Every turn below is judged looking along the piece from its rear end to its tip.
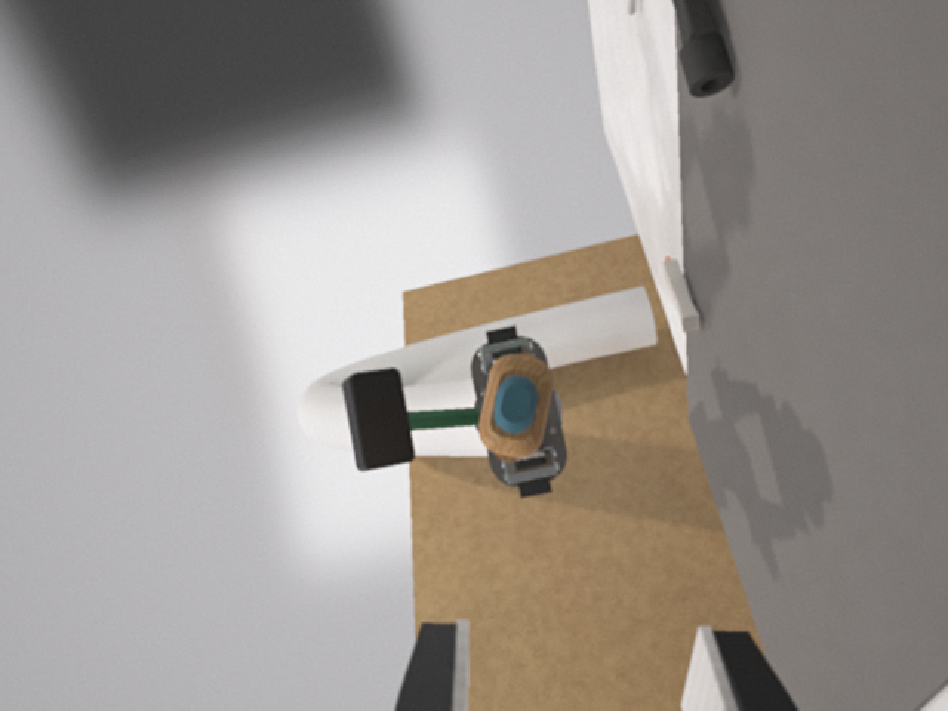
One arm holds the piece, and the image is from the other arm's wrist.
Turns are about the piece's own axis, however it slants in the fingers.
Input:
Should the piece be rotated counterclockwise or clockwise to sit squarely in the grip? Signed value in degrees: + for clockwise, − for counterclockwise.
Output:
24
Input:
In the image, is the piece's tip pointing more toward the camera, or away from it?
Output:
Toward
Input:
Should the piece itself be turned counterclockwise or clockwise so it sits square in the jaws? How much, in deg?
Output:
Clockwise, 24°
